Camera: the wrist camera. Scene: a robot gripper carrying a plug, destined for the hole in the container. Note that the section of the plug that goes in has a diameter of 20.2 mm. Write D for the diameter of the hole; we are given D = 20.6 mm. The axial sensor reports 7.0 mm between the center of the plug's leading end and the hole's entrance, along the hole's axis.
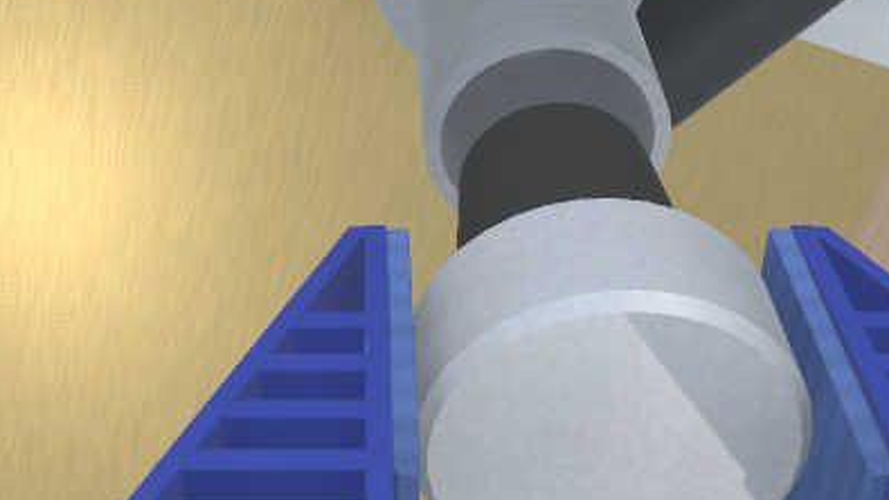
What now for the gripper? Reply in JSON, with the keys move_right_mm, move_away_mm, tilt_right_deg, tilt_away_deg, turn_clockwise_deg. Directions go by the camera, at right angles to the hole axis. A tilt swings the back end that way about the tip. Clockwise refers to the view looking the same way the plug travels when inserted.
{"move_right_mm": 0.1, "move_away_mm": 0.0, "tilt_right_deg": 0, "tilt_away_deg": 1, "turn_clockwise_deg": 0}

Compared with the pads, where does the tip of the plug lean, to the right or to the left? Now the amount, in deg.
0 degrees

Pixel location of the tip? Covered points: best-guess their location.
[554, 184]

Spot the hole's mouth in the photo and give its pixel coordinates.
[547, 141]

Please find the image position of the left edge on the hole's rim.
[442, 161]

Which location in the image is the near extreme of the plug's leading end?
[537, 104]

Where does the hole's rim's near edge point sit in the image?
[528, 51]

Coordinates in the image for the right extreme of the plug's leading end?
[649, 165]

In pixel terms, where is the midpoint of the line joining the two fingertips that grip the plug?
[579, 310]

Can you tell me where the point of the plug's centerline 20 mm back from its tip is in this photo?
[586, 329]

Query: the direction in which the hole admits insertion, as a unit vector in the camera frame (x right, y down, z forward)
[0.00, -0.50, 0.86]

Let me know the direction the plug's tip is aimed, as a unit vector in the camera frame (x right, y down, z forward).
[0.00, -0.48, 0.88]

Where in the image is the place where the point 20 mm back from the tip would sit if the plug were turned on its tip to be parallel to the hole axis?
[585, 334]

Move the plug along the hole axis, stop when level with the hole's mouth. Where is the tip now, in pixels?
[545, 141]

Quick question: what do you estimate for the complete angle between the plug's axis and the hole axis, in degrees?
1
